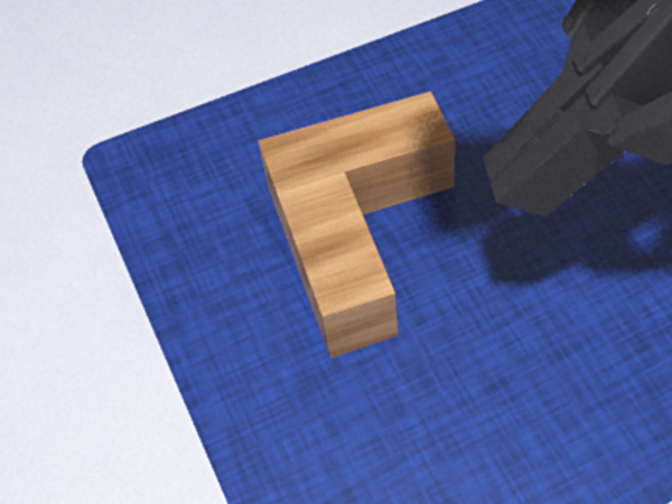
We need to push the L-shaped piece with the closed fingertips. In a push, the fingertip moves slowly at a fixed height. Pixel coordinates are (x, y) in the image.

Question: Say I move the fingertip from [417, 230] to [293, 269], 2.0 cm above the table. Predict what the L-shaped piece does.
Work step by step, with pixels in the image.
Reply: In the image, it goes mostly left.
The center of mass is at [349, 207]. Projected to the push's height, it's at [349, 202].
The push's line passes below the center of mass.
Pushing left, below the center of mass, turns it clockwise.
Answer: It slides, and turns clockwise by about 35° (seen from above).
